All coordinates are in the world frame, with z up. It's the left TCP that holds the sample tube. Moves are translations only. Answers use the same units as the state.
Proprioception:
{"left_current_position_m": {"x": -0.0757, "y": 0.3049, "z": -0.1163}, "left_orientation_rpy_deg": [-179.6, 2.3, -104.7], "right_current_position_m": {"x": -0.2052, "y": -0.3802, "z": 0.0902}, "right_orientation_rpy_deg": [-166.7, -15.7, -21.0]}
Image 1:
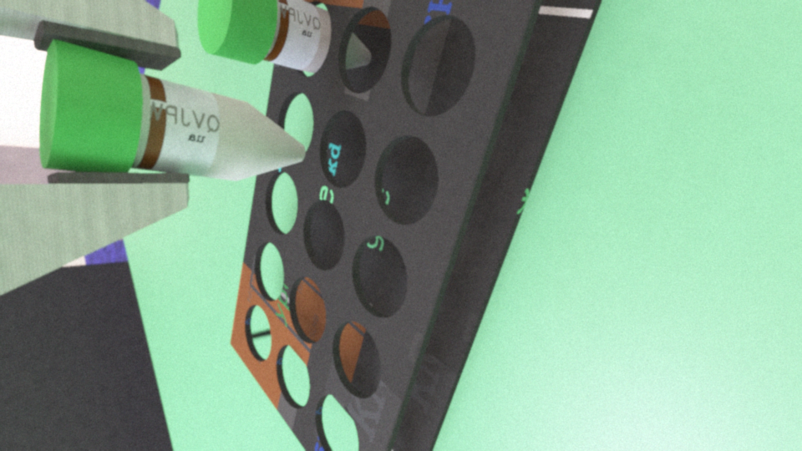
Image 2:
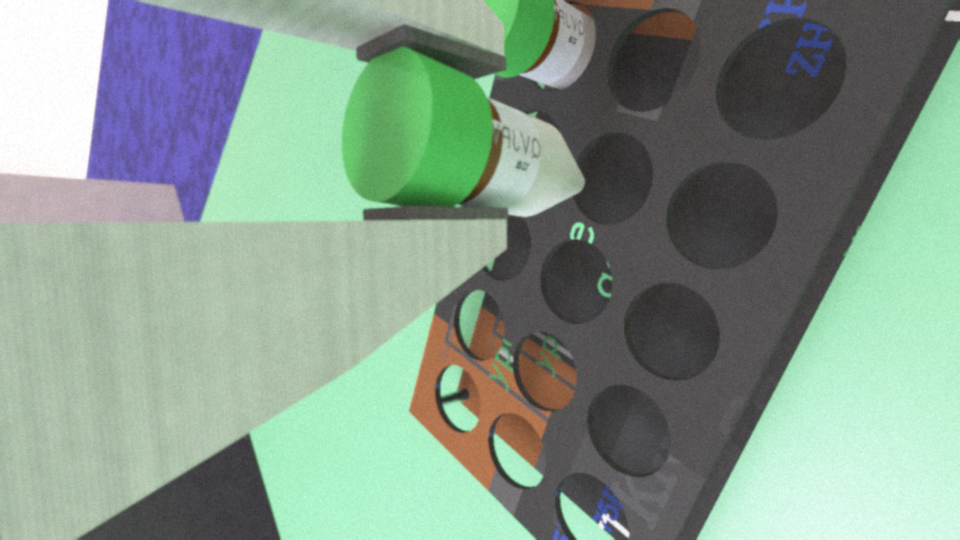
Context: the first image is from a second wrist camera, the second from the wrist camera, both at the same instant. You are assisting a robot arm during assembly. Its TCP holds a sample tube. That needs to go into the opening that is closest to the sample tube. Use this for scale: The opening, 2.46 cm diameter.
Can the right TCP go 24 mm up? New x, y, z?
{"x": -0.2052, "y": -0.3802, "z": 0.1142}

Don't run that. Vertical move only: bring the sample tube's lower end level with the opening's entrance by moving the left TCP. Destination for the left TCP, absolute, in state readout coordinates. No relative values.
{"x": -0.0757, "y": 0.3049, "z": -0.1306}

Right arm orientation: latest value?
[-166.7, -15.7, -21.0]
